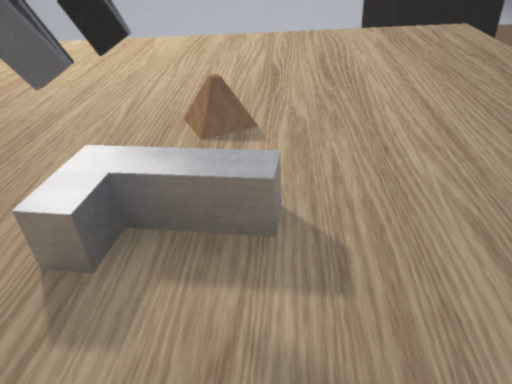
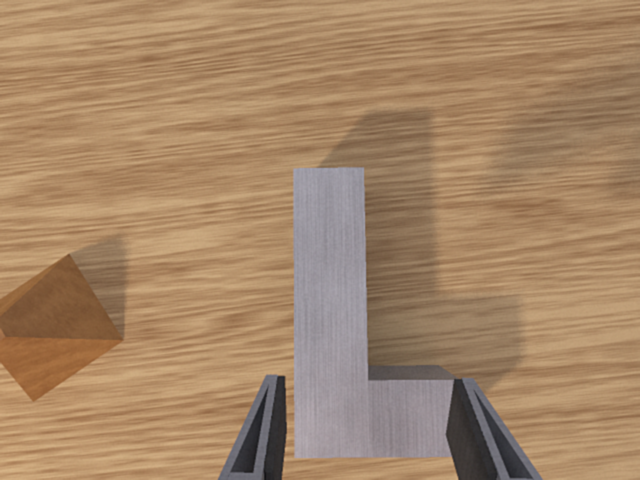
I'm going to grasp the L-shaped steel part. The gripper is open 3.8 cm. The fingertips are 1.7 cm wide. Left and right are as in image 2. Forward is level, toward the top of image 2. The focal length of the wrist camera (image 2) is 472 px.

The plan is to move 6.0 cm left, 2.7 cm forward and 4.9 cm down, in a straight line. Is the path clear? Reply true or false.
true

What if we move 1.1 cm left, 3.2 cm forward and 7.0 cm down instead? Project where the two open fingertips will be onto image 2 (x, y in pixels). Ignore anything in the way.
(273, 276) and (371, 278)

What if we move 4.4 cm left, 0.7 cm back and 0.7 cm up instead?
(82, 440) and (254, 444)

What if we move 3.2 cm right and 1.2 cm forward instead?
(420, 351) and (582, 354)

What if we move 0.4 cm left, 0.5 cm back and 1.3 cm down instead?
(276, 410) and (422, 413)
